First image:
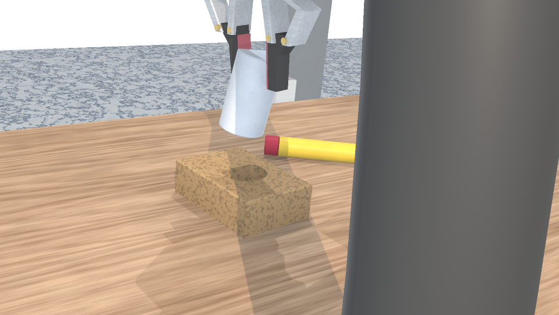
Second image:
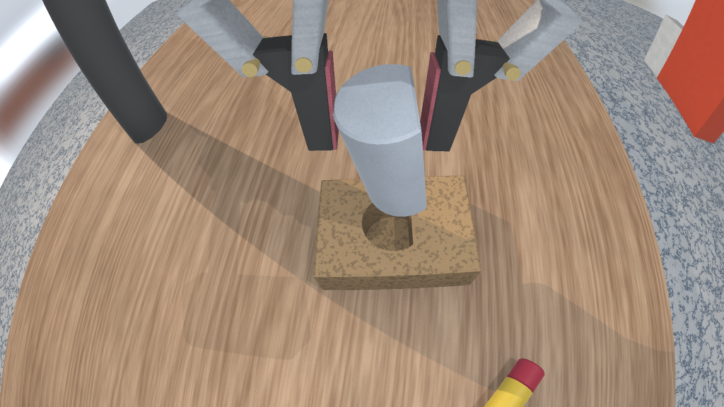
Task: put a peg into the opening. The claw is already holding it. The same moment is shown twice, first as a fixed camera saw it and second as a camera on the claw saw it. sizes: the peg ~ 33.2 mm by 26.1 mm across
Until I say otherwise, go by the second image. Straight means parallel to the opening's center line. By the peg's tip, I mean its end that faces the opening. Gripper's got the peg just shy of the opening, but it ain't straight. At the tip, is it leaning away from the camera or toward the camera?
Away

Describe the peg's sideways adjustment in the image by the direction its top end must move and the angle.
Right, 7°

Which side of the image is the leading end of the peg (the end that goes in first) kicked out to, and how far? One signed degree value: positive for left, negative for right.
-7°

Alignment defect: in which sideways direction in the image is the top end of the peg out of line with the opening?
Left

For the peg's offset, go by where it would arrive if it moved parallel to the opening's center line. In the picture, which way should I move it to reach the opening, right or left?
left

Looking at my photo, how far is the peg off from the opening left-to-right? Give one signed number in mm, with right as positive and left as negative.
+4 mm

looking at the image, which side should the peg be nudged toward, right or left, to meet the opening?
left

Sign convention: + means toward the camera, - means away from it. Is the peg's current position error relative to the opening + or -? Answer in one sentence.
The error is -.

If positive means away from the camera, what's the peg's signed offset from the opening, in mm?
+3 mm

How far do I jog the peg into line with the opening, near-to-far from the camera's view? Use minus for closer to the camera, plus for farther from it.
-3 mm
